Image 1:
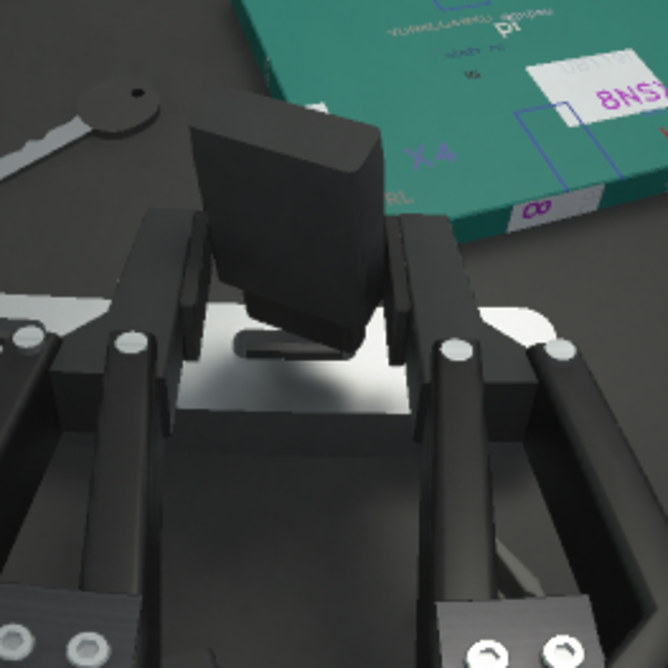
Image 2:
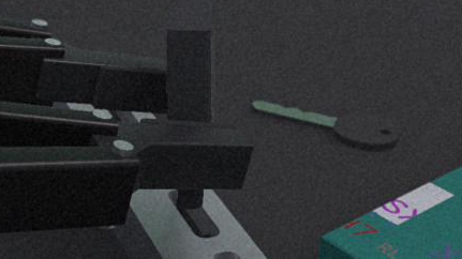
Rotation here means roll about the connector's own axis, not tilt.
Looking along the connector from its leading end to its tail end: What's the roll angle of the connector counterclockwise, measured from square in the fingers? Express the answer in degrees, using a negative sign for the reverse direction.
26

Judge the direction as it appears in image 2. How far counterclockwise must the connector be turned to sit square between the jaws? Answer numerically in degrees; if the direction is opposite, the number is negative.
26
